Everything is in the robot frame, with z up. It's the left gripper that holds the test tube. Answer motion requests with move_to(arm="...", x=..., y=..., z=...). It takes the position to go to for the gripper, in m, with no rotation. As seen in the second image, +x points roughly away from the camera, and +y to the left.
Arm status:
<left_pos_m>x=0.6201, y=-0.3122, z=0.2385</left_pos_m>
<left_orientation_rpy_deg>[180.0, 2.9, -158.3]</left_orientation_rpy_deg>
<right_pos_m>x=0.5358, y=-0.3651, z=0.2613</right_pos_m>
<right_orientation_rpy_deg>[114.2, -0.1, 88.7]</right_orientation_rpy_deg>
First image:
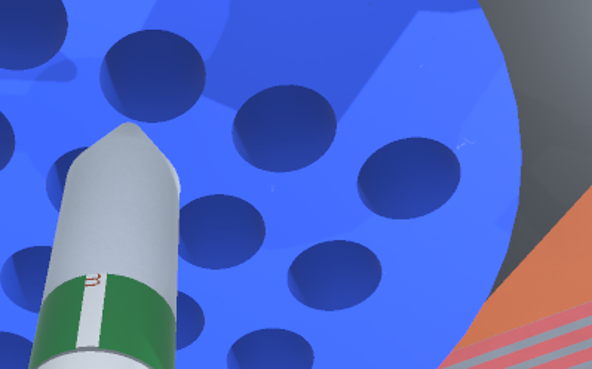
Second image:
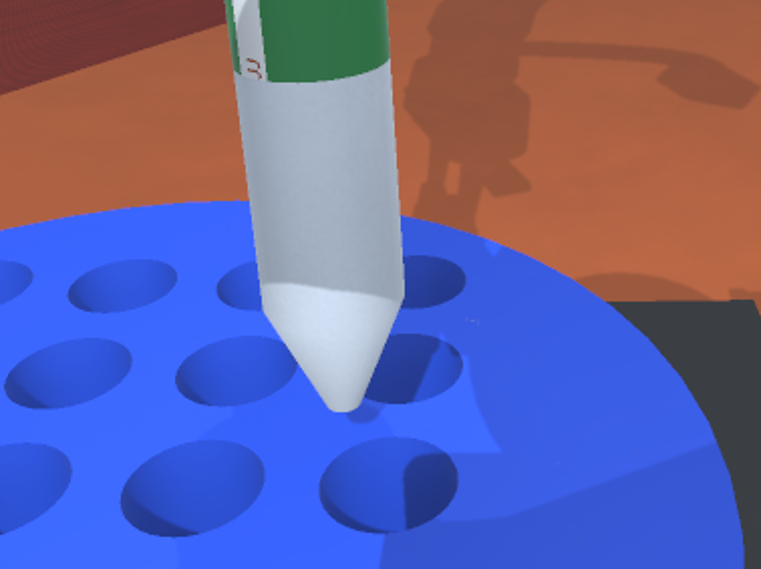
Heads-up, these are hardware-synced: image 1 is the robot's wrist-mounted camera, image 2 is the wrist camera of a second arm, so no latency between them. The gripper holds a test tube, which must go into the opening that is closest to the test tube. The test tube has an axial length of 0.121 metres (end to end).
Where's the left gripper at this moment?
x=0.6201, y=-0.3122, z=0.2385

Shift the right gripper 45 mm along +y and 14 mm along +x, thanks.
move_to(arm="right", x=0.5498, y=-0.3201, z=0.2613)
